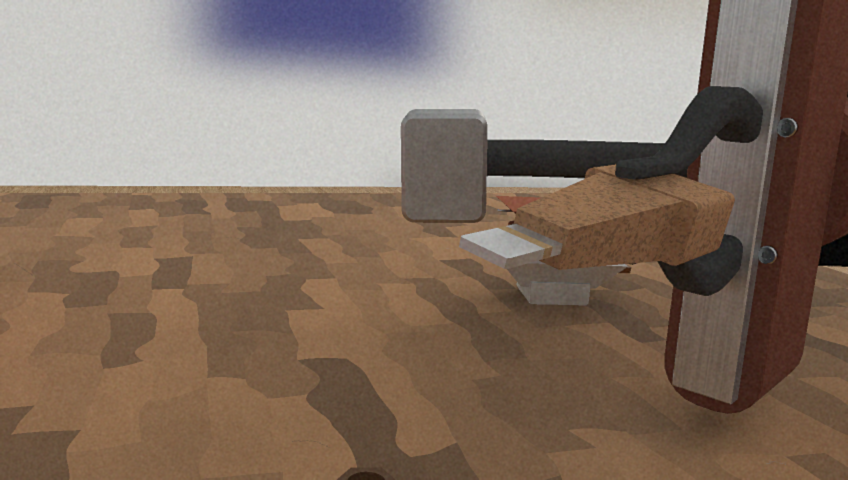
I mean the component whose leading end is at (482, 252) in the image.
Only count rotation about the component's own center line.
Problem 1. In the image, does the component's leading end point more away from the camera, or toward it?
toward
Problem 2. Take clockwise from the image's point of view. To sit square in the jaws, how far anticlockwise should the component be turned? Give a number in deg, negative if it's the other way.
10
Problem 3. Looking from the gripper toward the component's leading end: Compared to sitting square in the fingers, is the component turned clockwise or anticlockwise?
anticlockwise
